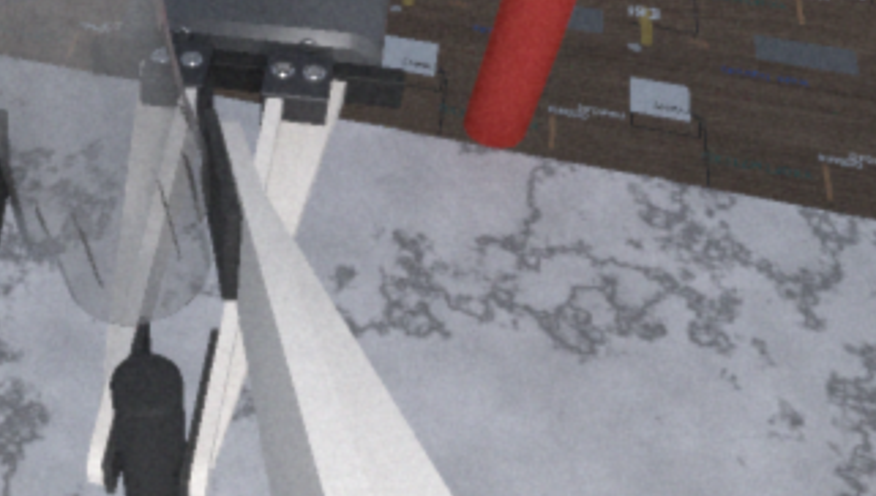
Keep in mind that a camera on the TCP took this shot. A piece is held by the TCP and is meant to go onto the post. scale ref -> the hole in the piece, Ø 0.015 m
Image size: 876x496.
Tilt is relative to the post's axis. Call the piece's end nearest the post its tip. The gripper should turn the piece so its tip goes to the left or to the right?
So the tip goes to the left.

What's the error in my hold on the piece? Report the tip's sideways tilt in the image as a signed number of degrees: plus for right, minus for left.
8°

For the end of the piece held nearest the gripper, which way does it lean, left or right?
left

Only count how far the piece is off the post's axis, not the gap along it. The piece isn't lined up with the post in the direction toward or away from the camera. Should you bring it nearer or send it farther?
Nearer

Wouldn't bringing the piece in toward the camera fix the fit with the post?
Yes
